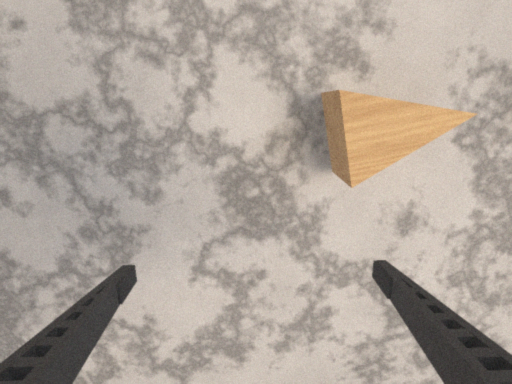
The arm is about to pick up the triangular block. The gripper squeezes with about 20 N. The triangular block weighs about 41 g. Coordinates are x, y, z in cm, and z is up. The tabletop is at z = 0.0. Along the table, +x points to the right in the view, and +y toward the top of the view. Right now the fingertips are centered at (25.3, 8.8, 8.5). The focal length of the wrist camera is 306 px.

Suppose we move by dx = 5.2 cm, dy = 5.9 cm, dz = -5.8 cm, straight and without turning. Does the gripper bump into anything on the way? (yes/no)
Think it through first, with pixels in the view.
Path of the gripper's tip: (254, 270) to (351, 116)
Height above the table: 8.5 cm to 2.7 cm
After 7.6 cm, a finger hits the triangular block at (429, 141).
Answer: yes

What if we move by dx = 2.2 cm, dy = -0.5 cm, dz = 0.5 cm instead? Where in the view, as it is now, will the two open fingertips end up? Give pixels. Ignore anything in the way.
(188, 291) and (430, 286)

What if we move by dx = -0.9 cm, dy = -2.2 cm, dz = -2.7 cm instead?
(142, 282) and (330, 278)

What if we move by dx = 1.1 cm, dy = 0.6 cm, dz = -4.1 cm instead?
(184, 220) and (365, 217)

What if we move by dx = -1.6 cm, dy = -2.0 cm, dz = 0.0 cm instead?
(103, 314) and (330, 310)
